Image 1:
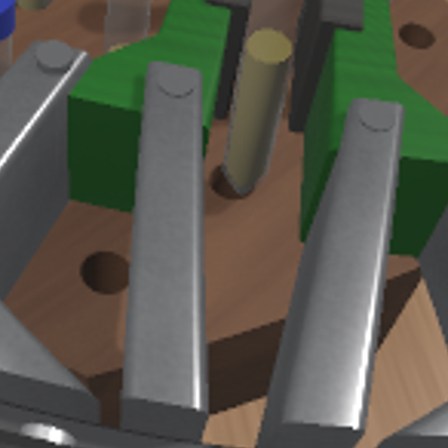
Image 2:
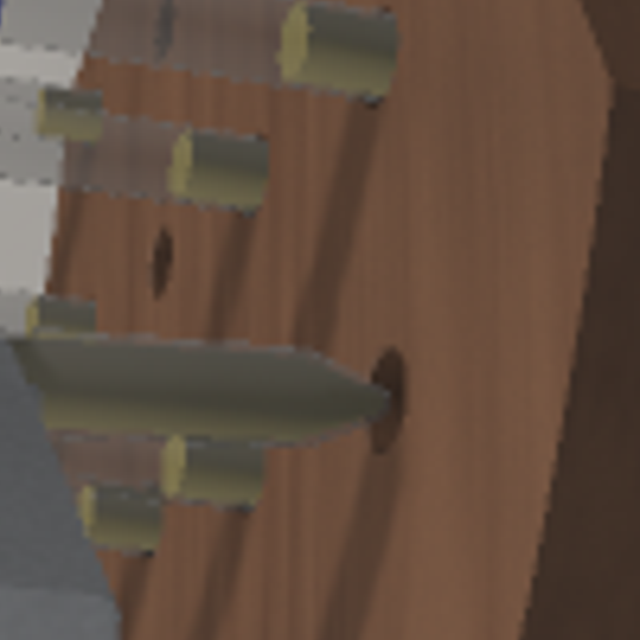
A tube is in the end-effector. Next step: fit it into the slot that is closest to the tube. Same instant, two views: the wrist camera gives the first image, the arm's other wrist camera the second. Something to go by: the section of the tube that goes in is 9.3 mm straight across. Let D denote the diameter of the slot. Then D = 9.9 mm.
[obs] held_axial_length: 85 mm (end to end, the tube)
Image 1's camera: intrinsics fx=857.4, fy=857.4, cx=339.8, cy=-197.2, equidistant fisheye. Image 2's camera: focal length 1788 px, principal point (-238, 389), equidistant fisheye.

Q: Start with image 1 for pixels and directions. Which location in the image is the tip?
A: (241, 190)
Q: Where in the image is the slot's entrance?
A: (232, 180)
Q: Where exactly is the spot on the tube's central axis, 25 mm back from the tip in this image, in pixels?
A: (254, 121)
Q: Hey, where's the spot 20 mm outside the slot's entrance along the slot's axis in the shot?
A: (245, 123)
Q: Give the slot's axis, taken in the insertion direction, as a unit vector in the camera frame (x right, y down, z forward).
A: [-0.21, 0.86, 0.46]
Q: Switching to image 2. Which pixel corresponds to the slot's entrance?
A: (383, 399)
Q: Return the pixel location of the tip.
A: (386, 403)
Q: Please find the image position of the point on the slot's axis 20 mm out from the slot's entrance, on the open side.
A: (189, 376)
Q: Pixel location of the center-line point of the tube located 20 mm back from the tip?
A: (187, 391)
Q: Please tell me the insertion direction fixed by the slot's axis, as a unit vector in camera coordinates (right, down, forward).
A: [0.99, 0.11, 0.08]
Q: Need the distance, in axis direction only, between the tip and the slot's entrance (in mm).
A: 1
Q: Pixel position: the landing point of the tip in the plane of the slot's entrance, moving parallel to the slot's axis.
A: (399, 405)
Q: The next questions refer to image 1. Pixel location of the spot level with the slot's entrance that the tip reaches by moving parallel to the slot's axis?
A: (240, 193)
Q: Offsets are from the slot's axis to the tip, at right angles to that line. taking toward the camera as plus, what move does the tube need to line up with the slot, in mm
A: -3 mm
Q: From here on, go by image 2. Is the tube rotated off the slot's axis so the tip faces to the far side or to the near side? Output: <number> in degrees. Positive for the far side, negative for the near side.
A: +1
